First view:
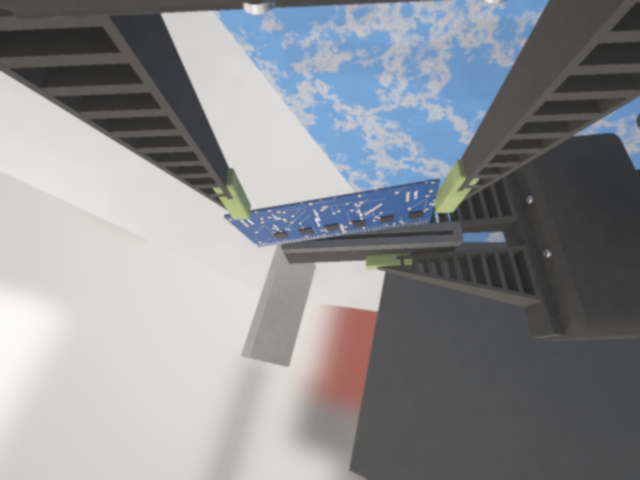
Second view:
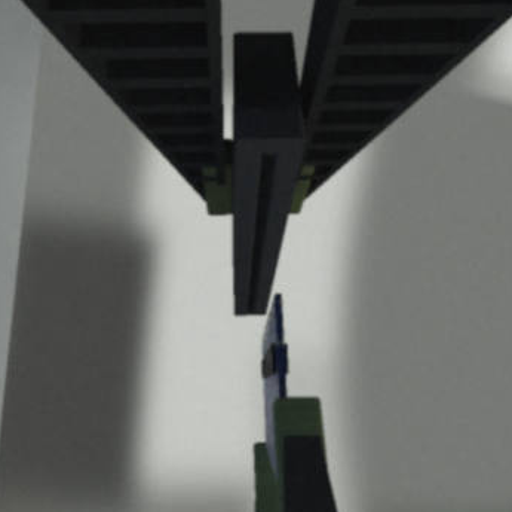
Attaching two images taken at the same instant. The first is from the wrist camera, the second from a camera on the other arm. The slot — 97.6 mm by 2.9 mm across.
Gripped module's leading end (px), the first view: x=339, y=234

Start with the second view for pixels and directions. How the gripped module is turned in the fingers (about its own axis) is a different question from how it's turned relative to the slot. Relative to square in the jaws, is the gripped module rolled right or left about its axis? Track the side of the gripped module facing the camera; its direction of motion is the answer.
Left
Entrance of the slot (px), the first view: x=370, y=235

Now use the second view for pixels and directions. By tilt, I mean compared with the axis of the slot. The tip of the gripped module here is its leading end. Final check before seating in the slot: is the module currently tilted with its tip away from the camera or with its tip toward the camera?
It is tilted with its tip 9° toward the camera.

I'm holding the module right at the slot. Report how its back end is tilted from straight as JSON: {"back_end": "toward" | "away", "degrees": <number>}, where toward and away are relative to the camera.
{"back_end": "away", "degrees": 9}
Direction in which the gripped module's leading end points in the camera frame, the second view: [-0.02, -0.96, 0.29]
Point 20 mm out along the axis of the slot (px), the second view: x=260, y=327
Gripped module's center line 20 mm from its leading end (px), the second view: x=271, y=389

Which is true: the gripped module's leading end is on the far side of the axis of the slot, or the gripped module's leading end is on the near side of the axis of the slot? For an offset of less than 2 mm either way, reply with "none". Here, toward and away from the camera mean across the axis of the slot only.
Far side

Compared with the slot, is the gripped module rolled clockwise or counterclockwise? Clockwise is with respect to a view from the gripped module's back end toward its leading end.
Counterclockwise
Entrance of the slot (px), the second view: x=256, y=259
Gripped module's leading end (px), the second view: x=268, y=322
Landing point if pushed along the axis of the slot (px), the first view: x=339, y=243
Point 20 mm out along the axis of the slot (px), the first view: x=373, y=221
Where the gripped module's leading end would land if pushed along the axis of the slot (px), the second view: x=266, y=283
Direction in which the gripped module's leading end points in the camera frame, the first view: [0.22, 0.37, 0.90]
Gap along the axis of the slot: 13.3 mm
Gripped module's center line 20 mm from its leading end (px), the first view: x=333, y=219
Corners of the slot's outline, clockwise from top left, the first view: x=291, y=237, x=450, y=229, x=451, y=234, x=291, y=241
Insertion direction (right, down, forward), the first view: [0.06, 0.38, 0.92]
